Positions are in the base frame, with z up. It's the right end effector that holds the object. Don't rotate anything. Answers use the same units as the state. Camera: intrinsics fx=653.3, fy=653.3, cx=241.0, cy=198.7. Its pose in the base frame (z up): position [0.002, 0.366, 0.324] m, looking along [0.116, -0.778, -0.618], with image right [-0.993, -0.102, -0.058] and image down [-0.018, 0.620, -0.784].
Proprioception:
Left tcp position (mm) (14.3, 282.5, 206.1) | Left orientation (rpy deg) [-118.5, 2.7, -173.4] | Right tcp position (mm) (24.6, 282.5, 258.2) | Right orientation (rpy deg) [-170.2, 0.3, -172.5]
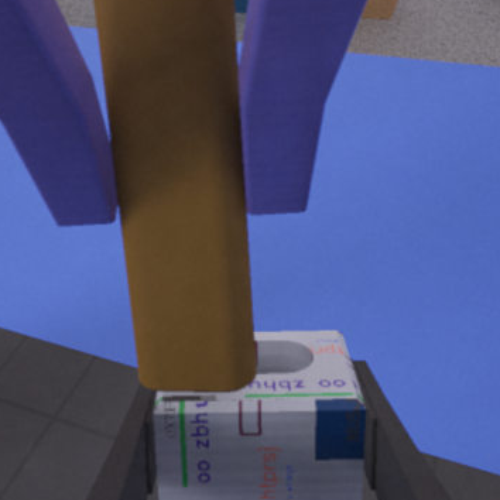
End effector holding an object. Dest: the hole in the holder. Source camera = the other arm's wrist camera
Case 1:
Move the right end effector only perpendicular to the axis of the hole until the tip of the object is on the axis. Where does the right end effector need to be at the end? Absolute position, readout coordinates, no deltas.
(15.8, 268.4, 252.8)
